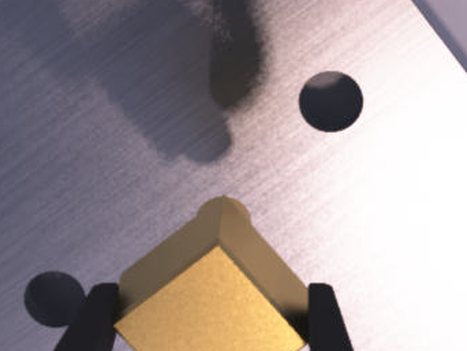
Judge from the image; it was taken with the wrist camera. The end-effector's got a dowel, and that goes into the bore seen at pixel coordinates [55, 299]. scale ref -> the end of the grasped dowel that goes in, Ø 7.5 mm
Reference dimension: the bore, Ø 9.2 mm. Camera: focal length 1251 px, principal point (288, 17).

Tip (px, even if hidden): (223, 219)
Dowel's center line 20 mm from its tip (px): (215, 289)
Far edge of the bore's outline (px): (48, 326)
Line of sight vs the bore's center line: 29°
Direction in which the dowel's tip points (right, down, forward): [0.00, -0.25, 0.97]
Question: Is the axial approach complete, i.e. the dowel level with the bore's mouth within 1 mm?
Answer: No
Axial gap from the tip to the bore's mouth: 13.5 mm
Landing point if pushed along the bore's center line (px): (228, 181)
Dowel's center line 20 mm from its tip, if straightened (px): (215, 289)
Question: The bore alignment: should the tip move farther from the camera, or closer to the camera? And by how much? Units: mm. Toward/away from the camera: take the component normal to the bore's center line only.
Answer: 24.8 mm farther
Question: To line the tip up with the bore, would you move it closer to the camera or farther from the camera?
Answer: Farther
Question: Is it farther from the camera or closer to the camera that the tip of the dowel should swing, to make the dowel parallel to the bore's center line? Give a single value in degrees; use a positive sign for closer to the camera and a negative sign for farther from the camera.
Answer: 0
